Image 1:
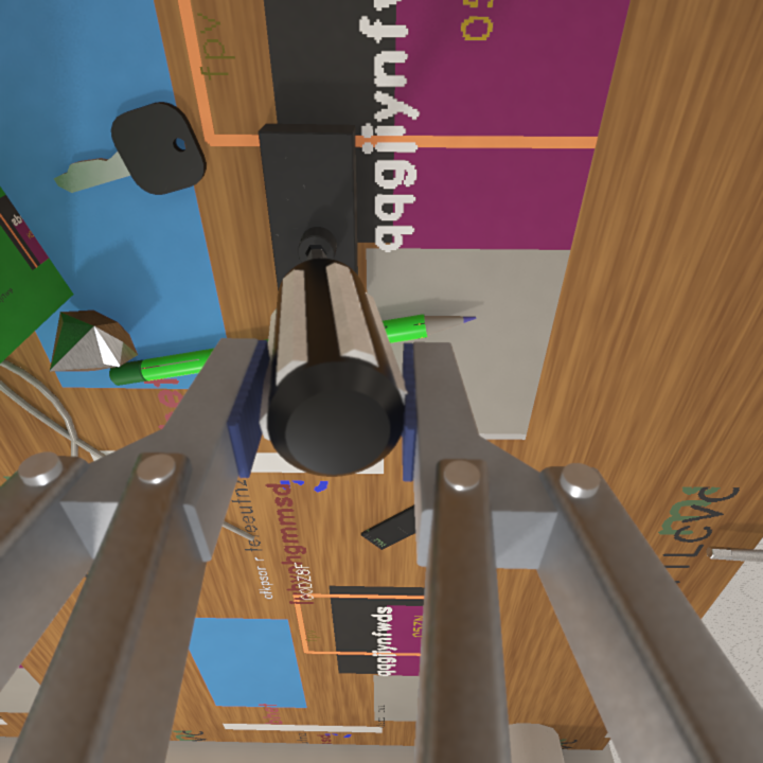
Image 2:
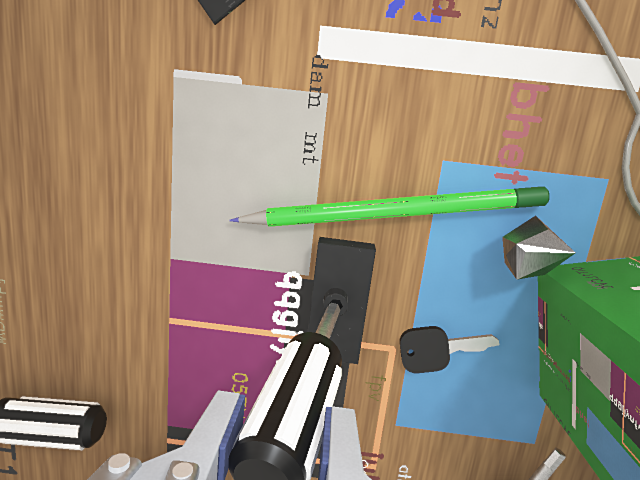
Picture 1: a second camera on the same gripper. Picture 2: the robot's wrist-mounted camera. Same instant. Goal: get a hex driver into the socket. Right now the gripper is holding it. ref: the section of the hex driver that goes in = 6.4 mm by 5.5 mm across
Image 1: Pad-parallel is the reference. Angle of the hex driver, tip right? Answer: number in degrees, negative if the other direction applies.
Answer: -9
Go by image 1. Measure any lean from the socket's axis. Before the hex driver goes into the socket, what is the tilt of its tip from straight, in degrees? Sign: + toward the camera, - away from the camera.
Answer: -10°
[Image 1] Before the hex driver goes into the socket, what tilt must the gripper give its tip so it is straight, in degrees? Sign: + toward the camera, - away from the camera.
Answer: +10°
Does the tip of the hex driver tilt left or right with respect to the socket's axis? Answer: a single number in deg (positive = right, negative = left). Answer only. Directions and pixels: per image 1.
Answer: -6
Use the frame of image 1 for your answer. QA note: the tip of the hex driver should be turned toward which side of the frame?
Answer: Right
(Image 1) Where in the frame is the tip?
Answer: [317, 257]
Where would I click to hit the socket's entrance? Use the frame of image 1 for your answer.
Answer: [316, 253]
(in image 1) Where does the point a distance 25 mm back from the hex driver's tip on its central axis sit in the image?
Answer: [320, 284]
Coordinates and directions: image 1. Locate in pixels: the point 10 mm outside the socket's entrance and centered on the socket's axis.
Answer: [312, 267]
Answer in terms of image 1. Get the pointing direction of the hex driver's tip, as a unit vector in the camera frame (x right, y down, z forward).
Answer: [-0.14, -0.50, 0.86]
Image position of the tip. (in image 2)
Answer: [333, 308]
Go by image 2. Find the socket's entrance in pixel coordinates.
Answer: [335, 305]
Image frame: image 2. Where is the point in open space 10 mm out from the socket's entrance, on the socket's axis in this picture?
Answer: [335, 314]
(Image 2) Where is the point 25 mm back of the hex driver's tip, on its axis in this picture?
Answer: [321, 337]
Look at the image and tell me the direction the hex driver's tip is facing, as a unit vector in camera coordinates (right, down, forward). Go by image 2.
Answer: [0.23, -0.35, 0.91]
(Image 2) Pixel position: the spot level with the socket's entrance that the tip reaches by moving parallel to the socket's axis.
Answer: [334, 305]
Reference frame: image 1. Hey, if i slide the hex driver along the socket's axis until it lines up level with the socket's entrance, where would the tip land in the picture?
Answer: [318, 253]
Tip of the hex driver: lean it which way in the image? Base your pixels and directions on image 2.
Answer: Left
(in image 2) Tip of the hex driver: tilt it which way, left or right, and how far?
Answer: 10° to the left
